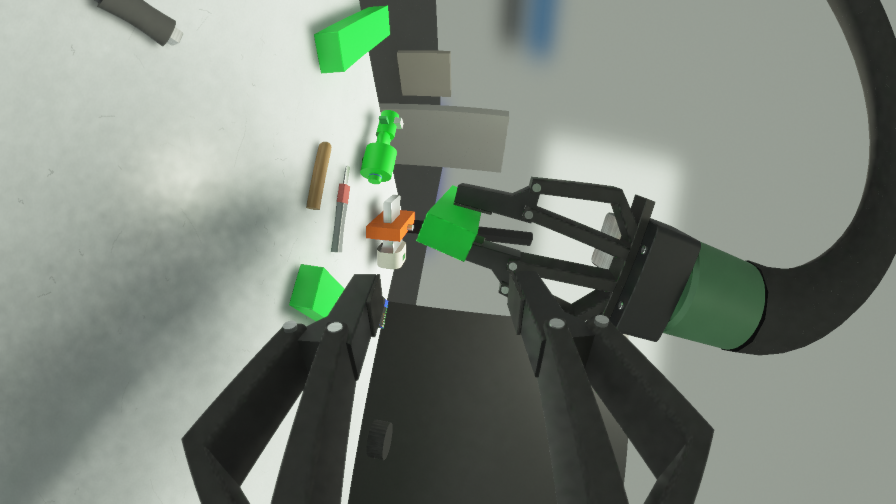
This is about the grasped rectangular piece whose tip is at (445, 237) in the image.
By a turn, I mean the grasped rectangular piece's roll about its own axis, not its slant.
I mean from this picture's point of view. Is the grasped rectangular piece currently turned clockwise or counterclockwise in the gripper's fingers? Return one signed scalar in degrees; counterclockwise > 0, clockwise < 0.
-9
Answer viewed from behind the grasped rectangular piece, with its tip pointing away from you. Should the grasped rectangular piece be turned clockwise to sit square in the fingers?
Yes
